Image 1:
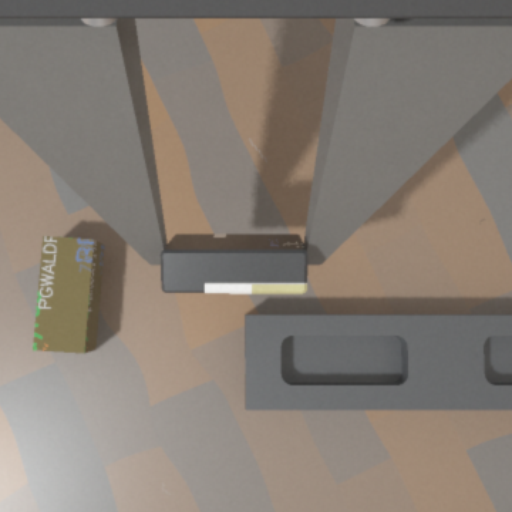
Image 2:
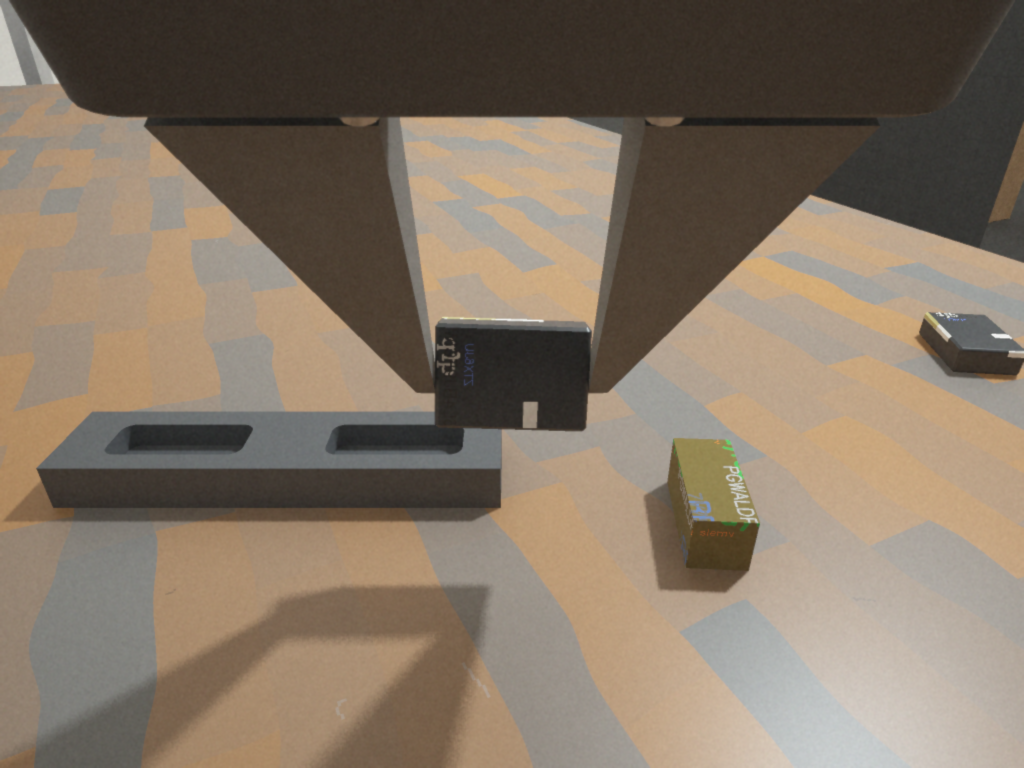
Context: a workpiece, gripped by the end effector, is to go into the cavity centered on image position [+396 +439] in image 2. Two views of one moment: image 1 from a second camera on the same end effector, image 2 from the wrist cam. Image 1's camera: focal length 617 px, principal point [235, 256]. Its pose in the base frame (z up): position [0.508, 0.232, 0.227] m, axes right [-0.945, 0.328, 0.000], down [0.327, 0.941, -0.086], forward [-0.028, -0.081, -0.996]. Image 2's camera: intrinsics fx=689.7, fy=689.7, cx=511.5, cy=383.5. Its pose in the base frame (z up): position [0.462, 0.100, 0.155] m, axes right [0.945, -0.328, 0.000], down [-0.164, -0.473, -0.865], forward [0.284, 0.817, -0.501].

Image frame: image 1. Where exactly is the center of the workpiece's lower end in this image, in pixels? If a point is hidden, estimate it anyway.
[236, 252]
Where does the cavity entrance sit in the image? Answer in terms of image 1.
[344, 360]
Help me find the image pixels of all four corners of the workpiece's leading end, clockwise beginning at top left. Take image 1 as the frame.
[176, 236], [298, 236], [297, 269], [176, 268]
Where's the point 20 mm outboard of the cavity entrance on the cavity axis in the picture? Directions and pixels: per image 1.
[358, 366]
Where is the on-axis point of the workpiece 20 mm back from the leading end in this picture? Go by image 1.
[234, 270]
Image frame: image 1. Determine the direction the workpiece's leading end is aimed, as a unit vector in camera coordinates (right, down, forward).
[0.03, -0.20, 0.98]
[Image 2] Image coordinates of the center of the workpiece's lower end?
[510, 423]
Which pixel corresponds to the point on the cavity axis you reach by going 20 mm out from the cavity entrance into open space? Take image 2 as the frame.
[389, 374]
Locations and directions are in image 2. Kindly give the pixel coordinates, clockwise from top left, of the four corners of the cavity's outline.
[334, 424], [465, 424], [461, 454], [322, 454]
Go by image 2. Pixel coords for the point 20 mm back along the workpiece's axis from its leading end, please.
[513, 332]
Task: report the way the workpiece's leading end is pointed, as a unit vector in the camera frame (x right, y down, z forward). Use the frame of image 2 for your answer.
[-0.03, 0.97, 0.24]
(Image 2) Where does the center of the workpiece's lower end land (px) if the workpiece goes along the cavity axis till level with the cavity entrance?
[510, 509]
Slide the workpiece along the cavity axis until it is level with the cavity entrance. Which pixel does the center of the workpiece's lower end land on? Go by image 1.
[236, 260]
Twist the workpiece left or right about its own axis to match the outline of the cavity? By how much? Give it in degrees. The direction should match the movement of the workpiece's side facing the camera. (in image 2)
0.0°
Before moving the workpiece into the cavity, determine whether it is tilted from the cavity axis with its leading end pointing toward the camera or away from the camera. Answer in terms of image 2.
toward
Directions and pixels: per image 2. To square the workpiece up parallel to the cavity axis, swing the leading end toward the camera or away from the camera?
away
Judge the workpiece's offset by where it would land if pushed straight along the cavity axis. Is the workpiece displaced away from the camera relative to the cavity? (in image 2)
No
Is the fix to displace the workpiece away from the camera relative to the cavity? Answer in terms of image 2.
Yes
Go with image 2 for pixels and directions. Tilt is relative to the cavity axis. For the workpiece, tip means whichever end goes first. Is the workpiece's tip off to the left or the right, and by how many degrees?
The left, 3.7°
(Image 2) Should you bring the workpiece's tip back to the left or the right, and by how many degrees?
The right, 3.7°
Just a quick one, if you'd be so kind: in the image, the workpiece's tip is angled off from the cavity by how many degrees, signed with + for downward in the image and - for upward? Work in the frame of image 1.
-16.4°
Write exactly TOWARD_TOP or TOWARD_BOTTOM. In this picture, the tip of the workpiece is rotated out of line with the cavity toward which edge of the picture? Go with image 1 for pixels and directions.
TOWARD_TOP
